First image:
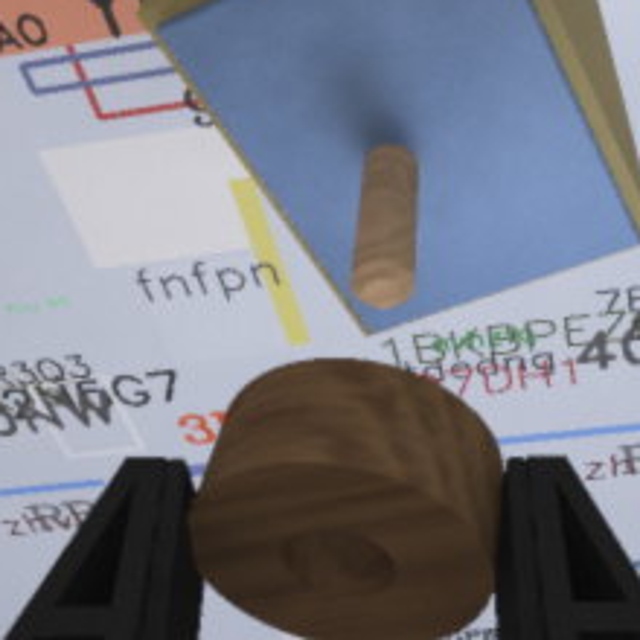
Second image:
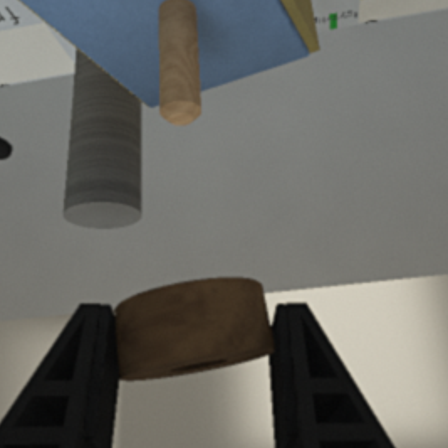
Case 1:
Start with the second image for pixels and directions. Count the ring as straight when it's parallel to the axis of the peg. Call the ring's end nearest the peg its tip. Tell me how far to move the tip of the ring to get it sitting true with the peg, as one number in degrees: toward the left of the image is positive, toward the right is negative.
-6°
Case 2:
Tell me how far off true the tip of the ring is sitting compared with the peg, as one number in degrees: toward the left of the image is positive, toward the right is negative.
6°
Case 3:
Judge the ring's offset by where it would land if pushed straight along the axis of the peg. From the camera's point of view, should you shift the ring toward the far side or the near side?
The near side
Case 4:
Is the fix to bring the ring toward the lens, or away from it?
Toward the lens, 8.4 mm.
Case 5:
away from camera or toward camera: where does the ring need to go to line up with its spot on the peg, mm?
toward camera, 8.4 mm
